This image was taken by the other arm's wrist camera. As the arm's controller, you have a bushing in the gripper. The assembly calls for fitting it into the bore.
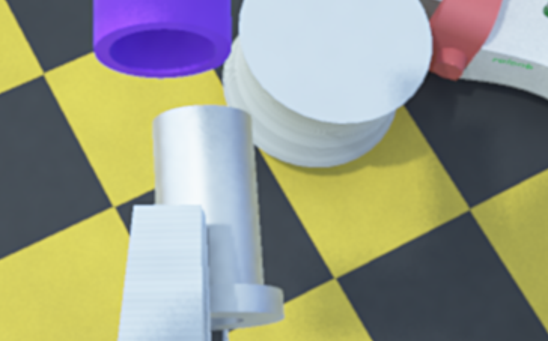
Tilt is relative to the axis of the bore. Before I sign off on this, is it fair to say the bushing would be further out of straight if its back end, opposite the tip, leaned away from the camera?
Yes
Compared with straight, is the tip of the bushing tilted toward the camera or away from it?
The tip is tilted 3° toward the camera.
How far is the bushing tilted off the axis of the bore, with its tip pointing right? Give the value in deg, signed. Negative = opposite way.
-2
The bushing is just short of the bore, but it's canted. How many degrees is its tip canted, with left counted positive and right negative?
+2°
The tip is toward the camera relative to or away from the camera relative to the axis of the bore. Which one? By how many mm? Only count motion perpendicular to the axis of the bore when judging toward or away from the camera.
2.3 mm away
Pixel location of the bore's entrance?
(162, 51)
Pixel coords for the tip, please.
(202, 121)
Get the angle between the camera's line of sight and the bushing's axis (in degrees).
72
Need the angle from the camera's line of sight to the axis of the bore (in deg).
66
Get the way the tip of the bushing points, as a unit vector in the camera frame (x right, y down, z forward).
[-0.04, -0.96, 0.29]
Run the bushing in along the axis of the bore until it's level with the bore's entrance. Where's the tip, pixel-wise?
(200, 62)
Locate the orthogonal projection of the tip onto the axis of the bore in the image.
(163, 111)
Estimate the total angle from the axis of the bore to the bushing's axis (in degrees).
3
